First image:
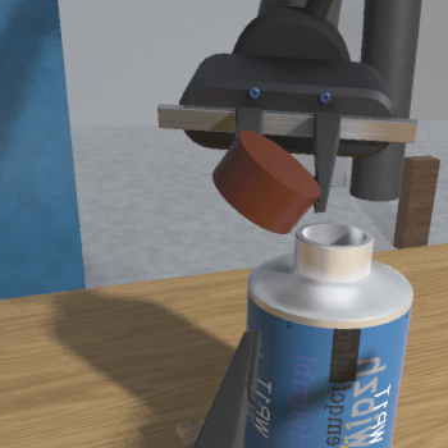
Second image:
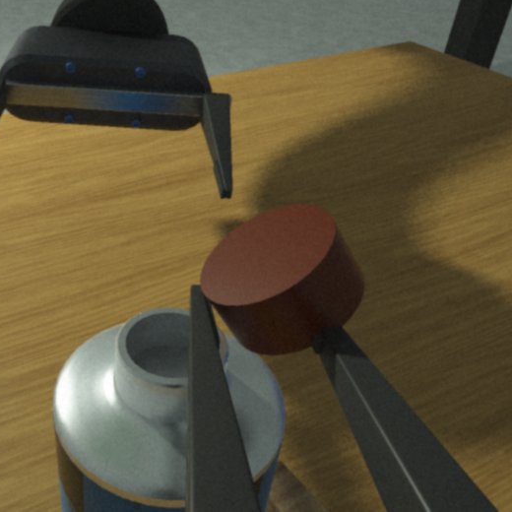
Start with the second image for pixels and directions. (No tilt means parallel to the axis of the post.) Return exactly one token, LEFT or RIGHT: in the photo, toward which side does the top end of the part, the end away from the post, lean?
LEFT

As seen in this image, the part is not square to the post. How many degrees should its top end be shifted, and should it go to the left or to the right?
34 degrees, to the right

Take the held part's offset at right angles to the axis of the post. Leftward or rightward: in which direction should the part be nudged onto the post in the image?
Leftward

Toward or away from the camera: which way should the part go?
Toward the camera
